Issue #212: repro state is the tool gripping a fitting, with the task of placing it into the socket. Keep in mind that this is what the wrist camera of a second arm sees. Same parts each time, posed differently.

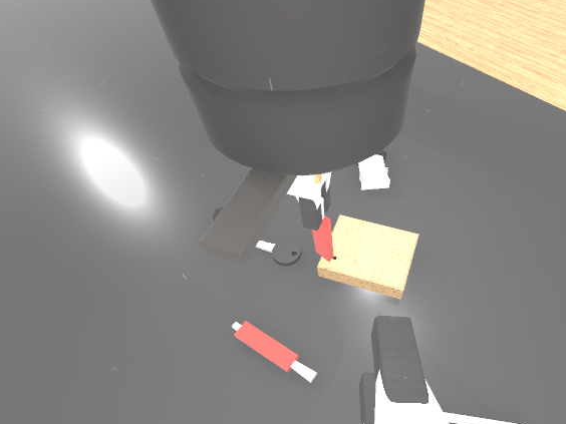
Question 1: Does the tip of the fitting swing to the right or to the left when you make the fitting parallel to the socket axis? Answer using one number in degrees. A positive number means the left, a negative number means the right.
+1
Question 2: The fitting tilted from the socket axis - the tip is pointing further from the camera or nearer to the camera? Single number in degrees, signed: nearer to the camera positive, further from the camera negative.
-5
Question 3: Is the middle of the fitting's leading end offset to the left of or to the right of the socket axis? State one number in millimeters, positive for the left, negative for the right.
+5.2
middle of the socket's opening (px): [333, 257]

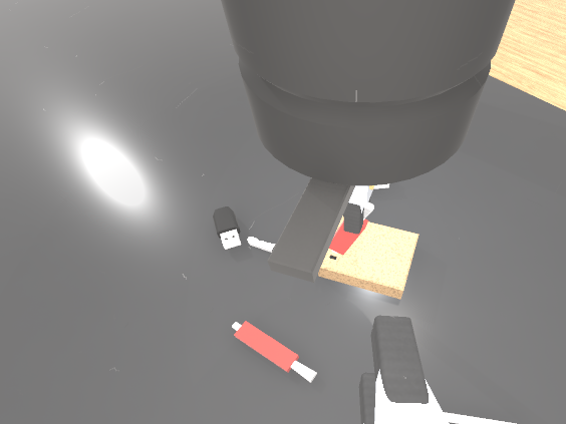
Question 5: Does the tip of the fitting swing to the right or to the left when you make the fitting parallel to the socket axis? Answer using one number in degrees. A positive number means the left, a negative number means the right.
-16
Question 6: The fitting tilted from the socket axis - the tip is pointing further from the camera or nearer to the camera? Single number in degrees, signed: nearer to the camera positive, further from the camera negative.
-15
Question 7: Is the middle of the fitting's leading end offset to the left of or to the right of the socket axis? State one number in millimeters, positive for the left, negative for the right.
-1.0
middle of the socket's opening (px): [333, 257]
